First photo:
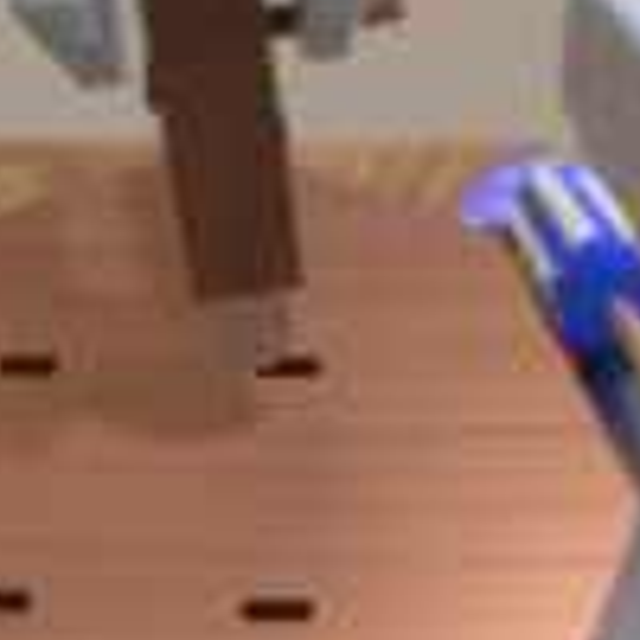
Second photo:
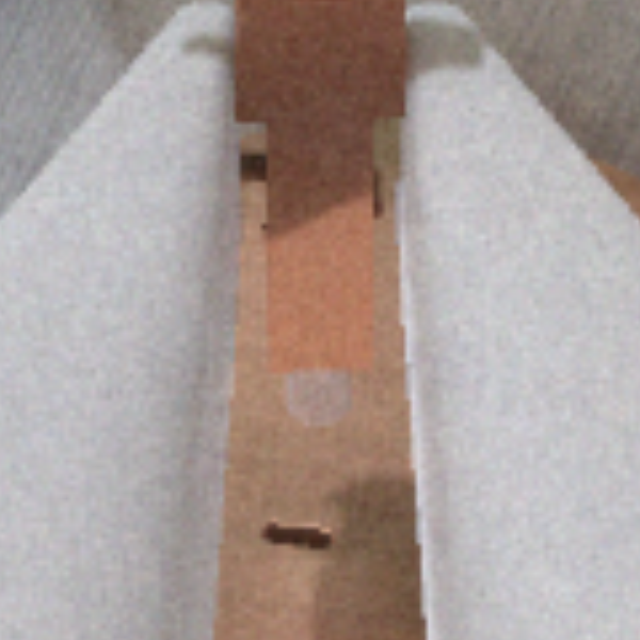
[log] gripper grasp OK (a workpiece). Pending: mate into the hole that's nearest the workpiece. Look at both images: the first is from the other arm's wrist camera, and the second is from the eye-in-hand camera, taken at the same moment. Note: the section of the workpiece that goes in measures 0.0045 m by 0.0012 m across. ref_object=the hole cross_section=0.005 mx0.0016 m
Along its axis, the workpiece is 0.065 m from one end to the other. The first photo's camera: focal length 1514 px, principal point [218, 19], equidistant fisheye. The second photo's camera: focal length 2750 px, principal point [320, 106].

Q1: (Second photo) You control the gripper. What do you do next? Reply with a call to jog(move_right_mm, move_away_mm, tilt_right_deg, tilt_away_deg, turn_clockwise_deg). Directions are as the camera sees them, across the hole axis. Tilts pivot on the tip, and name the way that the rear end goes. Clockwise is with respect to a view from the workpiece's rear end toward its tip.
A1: jog(-1.3, -3.6, 1, 7, 9)

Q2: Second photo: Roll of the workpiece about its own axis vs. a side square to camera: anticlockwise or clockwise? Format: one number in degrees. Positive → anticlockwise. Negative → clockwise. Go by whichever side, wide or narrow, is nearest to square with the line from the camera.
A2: +2

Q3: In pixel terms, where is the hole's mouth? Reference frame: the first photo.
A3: [286, 367]

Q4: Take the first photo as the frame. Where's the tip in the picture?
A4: [261, 365]

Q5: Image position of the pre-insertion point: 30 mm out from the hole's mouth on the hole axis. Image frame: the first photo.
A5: [242, 140]

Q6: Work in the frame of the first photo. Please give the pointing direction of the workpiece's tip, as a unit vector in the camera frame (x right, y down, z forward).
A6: [0.11, 0.71, 0.69]

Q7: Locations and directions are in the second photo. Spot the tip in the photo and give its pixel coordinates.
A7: [319, 424]

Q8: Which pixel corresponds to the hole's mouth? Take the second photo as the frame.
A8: [297, 535]

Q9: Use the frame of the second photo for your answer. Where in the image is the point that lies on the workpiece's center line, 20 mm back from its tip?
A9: [319, 270]

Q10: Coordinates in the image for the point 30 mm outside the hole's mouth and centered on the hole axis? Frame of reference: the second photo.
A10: [304, 265]

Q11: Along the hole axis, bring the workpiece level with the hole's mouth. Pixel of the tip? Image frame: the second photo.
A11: [317, 492]

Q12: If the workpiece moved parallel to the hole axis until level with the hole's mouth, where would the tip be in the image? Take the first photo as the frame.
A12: [272, 413]

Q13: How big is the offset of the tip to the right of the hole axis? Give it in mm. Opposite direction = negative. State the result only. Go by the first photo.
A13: -2

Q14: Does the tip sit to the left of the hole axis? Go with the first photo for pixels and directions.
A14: Yes
